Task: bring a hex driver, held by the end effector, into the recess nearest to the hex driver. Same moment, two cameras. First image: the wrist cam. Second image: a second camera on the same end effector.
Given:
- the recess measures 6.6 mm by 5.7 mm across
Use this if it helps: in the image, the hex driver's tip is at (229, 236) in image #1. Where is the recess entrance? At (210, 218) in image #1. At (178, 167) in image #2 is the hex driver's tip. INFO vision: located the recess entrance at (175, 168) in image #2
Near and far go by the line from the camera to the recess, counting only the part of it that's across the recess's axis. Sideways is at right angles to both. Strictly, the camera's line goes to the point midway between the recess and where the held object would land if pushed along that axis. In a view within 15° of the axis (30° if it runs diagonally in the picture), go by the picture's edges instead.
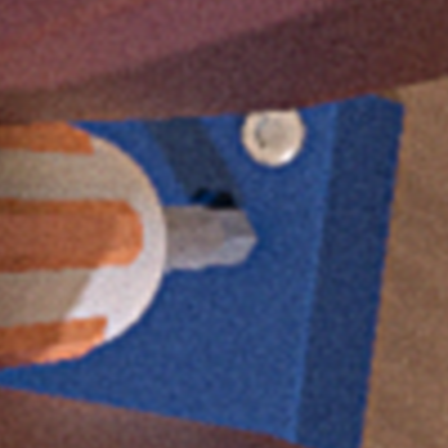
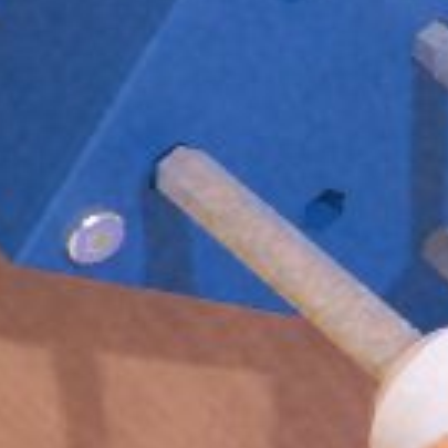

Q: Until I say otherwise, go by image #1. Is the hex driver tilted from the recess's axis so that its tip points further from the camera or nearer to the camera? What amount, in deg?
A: further, 1°
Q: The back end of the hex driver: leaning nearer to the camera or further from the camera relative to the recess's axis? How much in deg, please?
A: nearer, 1°
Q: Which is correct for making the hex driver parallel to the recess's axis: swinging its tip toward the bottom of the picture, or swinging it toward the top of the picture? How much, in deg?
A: down, 2°
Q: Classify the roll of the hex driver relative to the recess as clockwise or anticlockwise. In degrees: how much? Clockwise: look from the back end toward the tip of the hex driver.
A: anticlockwise, 4°
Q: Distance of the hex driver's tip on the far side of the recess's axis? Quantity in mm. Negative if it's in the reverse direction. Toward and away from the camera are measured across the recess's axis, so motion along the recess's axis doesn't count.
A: -3.2
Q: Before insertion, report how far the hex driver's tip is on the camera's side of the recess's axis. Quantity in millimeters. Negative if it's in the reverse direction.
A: 3.2
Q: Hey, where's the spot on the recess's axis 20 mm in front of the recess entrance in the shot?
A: (132, 210)
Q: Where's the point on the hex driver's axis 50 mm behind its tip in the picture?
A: (11, 242)
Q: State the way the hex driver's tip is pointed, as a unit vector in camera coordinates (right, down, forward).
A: [0.46, 0.02, 0.89]
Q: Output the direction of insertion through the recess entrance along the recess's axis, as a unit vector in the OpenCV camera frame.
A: [0.48, 0.05, 0.87]
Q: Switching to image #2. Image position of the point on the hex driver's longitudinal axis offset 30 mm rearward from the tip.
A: (371, 333)
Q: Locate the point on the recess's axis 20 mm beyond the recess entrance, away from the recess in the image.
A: (296, 278)
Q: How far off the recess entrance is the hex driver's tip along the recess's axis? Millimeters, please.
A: 3.3 mm
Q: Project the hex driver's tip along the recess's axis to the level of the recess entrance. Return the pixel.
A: (158, 149)
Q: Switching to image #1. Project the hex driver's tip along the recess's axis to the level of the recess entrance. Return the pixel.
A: (241, 237)
